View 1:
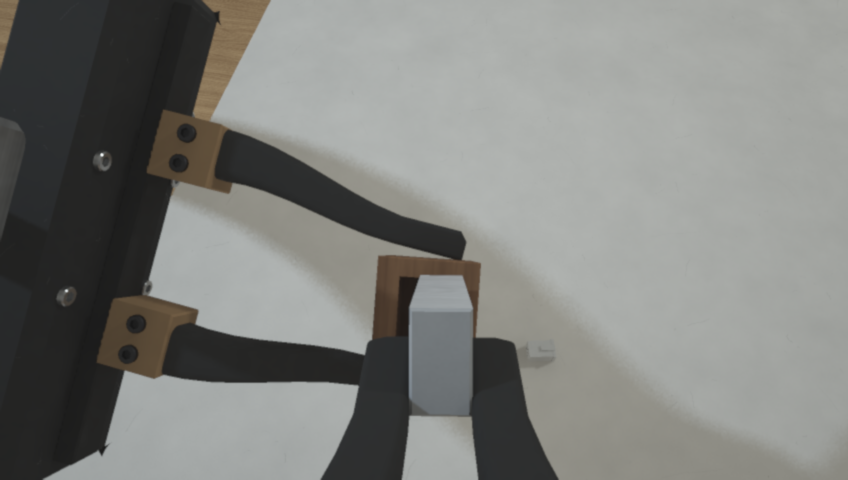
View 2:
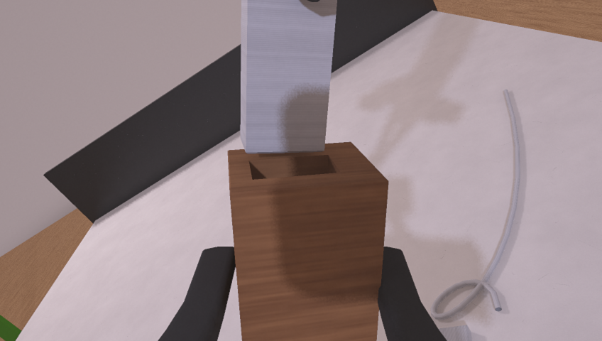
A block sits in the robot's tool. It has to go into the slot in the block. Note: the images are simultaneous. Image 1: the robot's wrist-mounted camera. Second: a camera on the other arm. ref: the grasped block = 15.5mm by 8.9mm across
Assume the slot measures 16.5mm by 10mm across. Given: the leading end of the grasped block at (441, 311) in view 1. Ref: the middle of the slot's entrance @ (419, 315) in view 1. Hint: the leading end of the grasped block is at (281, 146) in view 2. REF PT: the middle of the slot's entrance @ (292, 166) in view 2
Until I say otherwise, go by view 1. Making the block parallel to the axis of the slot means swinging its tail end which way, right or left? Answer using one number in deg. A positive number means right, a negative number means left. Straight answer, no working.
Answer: 0

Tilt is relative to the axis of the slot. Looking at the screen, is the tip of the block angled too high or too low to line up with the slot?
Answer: Too high

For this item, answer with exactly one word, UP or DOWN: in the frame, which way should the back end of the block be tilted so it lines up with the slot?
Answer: UP

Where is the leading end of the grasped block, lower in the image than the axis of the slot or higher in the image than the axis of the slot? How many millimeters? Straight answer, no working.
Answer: 1.3 mm higher

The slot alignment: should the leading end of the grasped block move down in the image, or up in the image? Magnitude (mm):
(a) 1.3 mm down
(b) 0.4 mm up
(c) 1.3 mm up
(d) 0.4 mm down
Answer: a

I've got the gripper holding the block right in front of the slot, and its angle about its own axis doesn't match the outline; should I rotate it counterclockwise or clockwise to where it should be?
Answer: Rotate it 4° clockwise.
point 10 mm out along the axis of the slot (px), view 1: (418, 320)
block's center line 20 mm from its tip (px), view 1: (440, 330)
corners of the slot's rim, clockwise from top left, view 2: (248, 160), (328, 154), (340, 172), (252, 179)
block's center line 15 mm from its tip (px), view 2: (284, 70)
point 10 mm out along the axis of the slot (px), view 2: (291, 116)
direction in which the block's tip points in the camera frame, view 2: [-0.06, 0.93, 0.36]
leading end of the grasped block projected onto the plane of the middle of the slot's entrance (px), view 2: (281, 158)
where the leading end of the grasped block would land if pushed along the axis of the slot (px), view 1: (441, 309)
